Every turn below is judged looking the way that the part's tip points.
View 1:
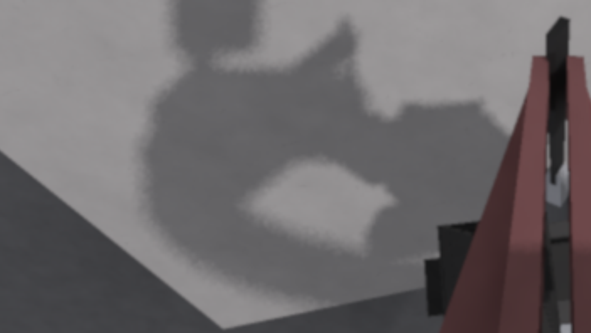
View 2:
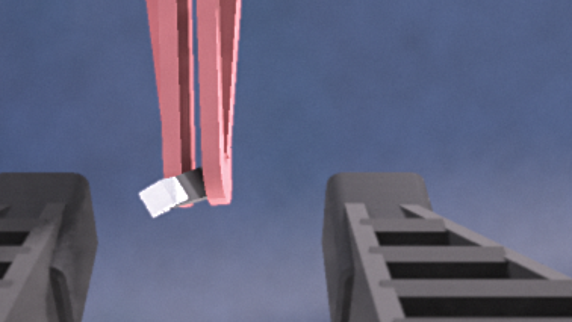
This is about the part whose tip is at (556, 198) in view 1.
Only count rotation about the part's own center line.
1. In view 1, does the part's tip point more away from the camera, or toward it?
Away
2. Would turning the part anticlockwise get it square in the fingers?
Yes
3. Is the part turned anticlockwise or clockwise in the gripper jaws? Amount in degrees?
Clockwise, 26°
